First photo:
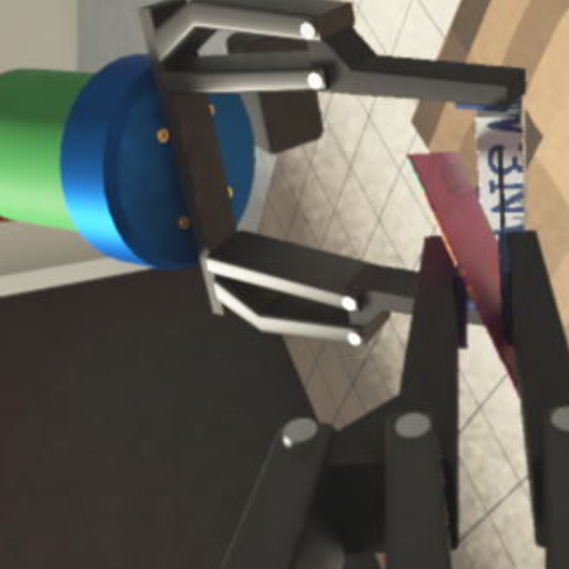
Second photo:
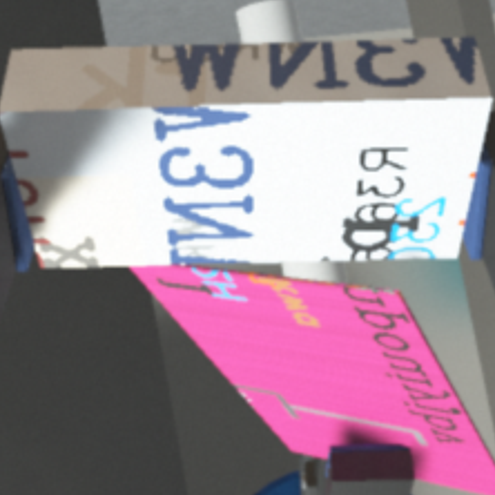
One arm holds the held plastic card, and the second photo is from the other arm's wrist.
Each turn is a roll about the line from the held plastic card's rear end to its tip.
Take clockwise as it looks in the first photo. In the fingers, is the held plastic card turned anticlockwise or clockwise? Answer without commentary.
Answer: Anticlockwise
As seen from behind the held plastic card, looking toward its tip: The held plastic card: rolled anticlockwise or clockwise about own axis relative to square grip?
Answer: Anticlockwise
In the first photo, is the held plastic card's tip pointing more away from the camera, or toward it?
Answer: Away
